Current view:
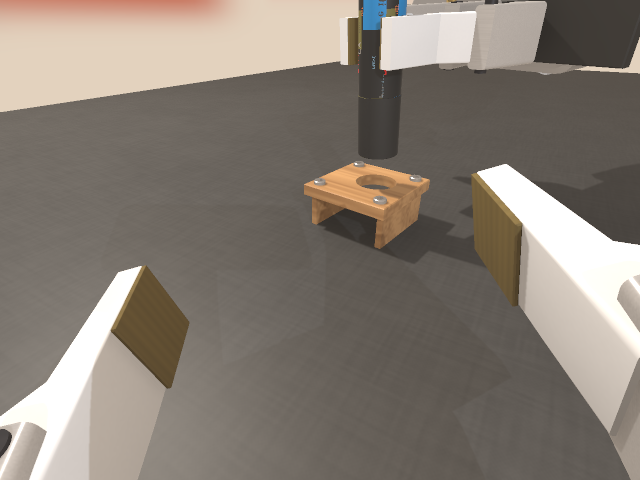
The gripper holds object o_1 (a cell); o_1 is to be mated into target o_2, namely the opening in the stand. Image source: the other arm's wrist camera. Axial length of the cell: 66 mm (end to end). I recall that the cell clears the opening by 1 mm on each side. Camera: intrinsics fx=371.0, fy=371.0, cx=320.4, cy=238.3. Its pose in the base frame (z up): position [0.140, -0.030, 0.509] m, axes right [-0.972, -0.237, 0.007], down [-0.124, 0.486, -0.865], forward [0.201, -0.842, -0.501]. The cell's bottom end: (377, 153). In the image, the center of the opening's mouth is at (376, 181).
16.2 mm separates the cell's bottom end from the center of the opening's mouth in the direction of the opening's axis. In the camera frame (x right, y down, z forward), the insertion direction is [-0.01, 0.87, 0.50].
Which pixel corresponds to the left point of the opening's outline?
(355, 180)
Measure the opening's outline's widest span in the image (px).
41 px
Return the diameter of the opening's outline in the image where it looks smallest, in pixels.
15 px
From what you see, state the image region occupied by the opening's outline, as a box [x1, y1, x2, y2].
[355, 174, 396, 189]
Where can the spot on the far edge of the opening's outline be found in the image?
(376, 174)
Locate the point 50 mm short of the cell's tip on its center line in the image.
(381, 30)
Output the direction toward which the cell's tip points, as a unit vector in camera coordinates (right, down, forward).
[0.05, 0.85, 0.53]
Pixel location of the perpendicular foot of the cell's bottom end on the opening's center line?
(378, 149)
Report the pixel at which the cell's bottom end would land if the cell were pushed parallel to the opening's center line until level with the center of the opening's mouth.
(374, 185)
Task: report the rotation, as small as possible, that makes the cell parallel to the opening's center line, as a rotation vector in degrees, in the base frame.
[3, -3, 0]
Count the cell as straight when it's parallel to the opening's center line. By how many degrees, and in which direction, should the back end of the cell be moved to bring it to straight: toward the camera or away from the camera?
2°, away from the camera
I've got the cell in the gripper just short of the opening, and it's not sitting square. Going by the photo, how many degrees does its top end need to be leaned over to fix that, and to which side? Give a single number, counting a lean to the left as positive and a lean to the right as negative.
-3°
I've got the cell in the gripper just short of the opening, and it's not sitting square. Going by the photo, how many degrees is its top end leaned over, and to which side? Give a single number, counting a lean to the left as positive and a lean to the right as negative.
3°
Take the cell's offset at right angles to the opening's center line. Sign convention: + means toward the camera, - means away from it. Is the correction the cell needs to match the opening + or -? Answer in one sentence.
The correction is -.
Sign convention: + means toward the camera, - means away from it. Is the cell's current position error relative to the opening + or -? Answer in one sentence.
The error is +.
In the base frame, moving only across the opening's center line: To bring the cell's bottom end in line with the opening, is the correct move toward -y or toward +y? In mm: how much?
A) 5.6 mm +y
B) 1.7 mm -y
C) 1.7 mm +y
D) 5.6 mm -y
D
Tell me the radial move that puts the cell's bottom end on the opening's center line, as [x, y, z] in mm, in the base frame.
[0.1, -5.6, 0.0]
